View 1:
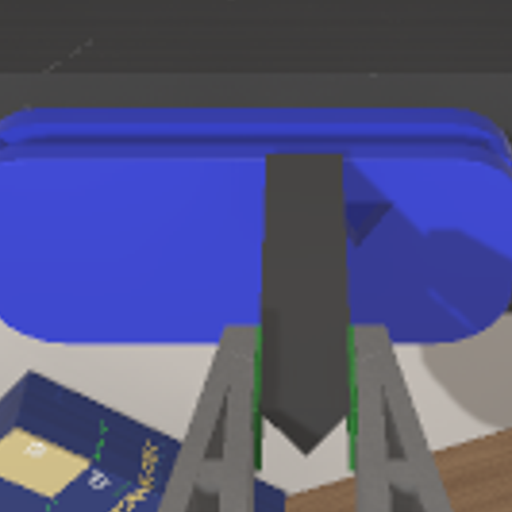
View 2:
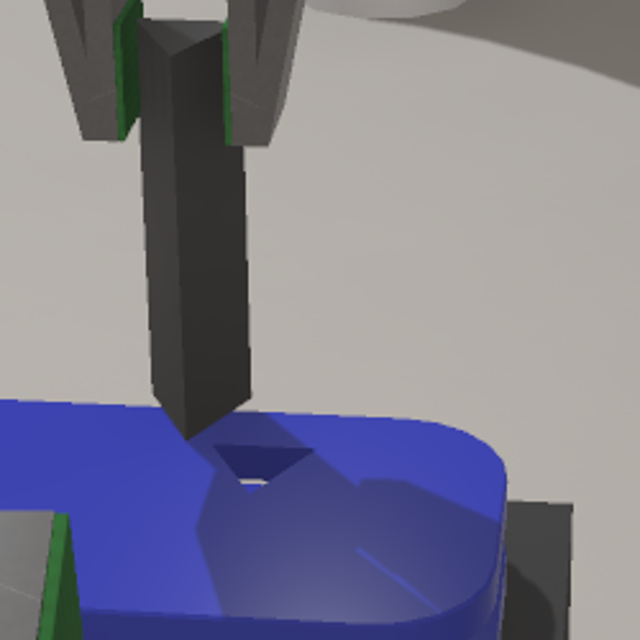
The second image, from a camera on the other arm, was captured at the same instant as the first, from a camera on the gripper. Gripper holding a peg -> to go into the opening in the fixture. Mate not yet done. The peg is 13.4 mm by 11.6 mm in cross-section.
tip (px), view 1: (303, 170)
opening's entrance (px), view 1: (358, 217)
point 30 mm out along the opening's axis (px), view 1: (365, 339)
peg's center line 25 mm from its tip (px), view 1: (304, 273)
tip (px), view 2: (196, 410)
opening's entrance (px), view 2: (259, 461)
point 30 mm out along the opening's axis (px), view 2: (253, 246)
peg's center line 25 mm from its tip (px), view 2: (190, 240)
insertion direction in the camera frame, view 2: [0.00, 0.93, 0.38]
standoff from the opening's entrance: 0.5 mm
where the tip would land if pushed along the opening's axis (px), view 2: (196, 413)
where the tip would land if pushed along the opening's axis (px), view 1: (303, 168)
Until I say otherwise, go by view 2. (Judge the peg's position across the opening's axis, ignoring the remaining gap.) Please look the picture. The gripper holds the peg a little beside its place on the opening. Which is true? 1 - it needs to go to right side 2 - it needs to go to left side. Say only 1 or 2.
1
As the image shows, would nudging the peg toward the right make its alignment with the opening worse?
No
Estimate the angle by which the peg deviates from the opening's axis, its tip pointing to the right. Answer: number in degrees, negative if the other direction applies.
0
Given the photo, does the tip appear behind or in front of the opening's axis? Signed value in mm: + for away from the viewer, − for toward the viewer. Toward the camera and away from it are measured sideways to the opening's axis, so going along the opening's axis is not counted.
13.2
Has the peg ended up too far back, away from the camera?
Yes
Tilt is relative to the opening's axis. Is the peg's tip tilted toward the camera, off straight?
No.
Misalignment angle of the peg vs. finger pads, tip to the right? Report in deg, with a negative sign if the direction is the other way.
0
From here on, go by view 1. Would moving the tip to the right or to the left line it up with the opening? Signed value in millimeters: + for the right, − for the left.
9.6
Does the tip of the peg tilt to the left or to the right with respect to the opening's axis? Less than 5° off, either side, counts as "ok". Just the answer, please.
ok
